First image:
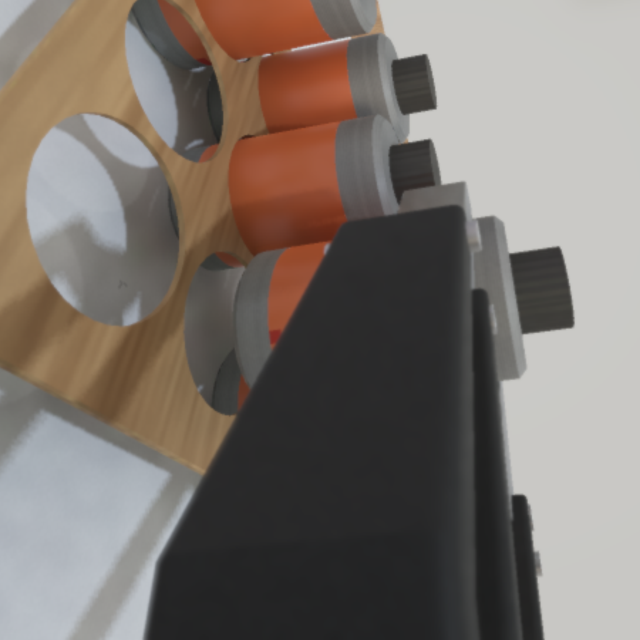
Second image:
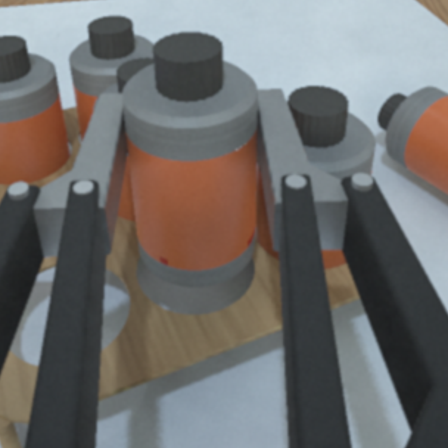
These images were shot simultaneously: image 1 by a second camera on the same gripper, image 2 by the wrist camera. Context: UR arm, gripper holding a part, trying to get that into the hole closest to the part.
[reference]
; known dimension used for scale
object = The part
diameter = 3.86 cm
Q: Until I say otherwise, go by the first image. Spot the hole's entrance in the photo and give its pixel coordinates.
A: x=232, y=330

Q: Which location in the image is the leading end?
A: x=268, y=328

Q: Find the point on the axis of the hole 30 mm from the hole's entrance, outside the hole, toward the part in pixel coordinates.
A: x=346, y=314

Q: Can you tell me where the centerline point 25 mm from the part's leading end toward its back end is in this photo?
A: x=364, y=315

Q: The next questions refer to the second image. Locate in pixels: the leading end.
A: x=196, y=245

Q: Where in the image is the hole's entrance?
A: x=195, y=264

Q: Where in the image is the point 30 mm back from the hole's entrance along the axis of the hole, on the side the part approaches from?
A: x=192, y=197

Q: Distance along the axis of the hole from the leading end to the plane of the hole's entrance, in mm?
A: 9.4 mm

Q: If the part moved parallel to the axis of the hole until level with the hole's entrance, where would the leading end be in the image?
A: x=197, y=265

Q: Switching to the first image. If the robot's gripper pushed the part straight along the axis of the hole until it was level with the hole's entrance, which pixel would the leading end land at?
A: x=233, y=333

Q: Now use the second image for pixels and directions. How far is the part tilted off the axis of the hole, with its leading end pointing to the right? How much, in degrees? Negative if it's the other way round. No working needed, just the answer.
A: 0
